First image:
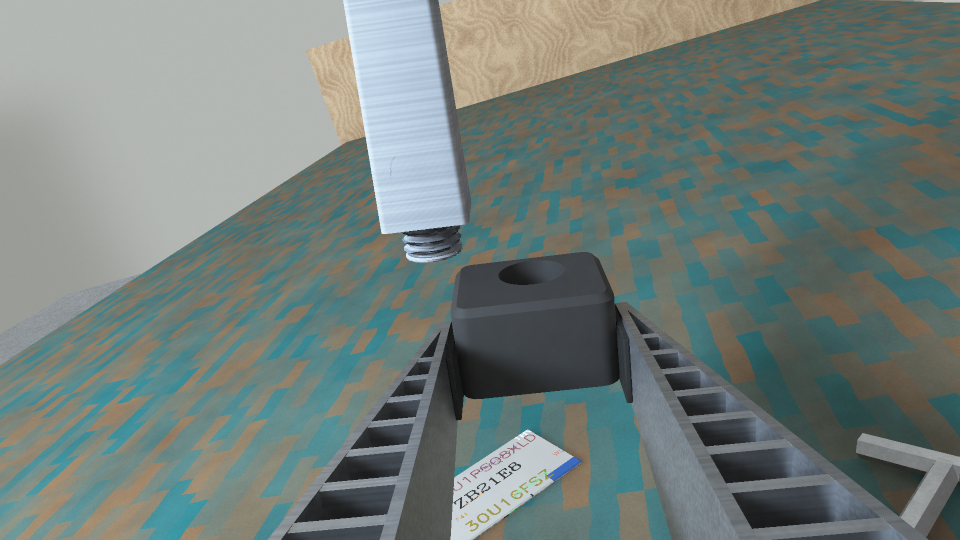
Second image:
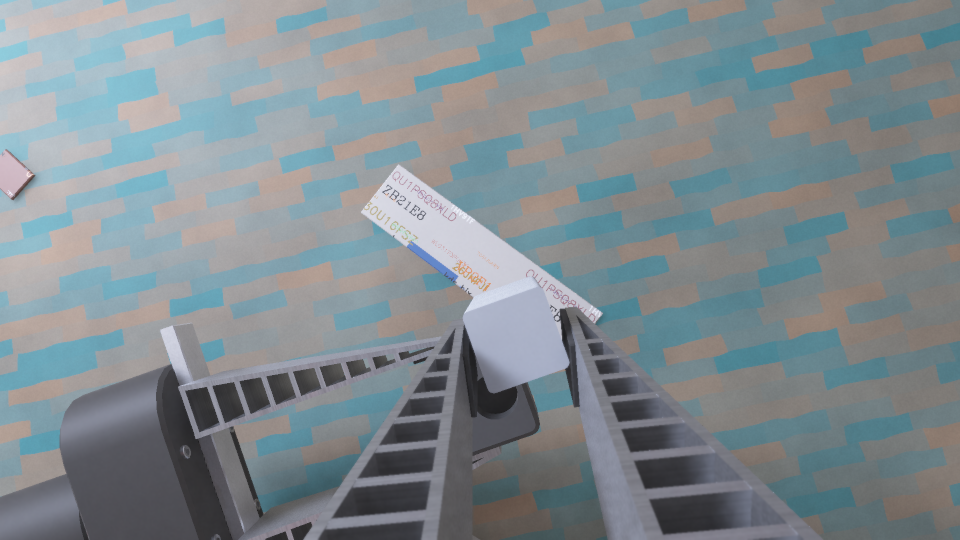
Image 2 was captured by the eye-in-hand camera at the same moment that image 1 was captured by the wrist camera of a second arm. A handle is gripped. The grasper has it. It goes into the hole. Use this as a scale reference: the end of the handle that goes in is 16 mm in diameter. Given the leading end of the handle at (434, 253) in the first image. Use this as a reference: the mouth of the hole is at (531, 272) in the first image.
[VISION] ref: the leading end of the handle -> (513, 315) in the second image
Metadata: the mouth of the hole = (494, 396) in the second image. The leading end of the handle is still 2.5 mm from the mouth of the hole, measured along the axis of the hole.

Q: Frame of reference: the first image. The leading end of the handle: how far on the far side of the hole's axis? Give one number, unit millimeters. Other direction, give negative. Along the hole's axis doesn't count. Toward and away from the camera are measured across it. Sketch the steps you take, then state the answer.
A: Tip at (434, 253), hole at (531, 272)
Gap along the axis ≈ 2.5 mm
Pushed straight in, it lands at (435, 261)
Its miss has a component of 23.2 px further from the camera
Scale that way ≈ 1.3 px/mm
Offset = 23.2 / 1.3 = 17.8 mm
So: 17.8
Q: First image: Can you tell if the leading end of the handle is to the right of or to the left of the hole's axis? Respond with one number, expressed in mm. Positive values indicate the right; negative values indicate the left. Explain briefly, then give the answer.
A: Tip at (434, 253), hole at (531, 272)
Gap along the axis ≈ 2.5 mm
Pushed straight in, it lands at (435, 261)
Its miss has a component of 92.9 px to the left
Scale that way ≈ 3.84 px/mm
Offset = 92.9 / 3.84 = 24.2 mm
So: -24.2
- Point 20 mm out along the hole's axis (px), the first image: (522, 193)
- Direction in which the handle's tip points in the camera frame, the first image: [0.13, 0.93, 0.35]
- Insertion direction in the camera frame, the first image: [0.13, 0.93, 0.35]
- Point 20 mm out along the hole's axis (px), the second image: (493, 407)
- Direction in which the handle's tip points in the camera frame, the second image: [0.04, 0.00, 1.00]
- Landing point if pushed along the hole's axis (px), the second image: (513, 314)
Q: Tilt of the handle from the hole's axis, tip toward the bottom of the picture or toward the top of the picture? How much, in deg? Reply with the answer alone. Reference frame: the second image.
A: 0 degrees
